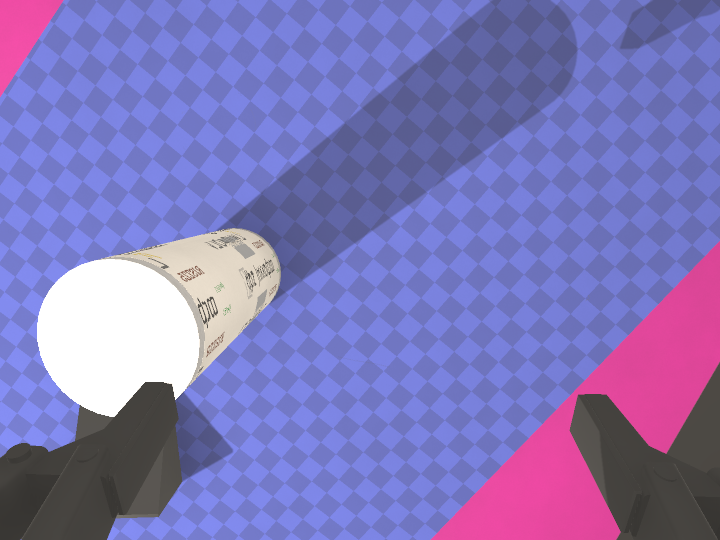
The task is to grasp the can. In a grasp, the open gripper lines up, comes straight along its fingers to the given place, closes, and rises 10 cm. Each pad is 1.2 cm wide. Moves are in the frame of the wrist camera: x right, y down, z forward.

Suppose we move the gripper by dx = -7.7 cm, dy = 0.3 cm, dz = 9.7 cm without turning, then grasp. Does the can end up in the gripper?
No

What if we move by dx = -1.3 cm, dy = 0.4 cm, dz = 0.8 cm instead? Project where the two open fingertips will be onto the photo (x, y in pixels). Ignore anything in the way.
(143, 405) and (515, 416)

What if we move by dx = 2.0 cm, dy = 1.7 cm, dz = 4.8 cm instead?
(278, 410) and (570, 418)

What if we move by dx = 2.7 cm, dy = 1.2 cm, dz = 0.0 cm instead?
(272, 444) and (671, 457)

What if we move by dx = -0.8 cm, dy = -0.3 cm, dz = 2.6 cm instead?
(180, 371) and (512, 380)
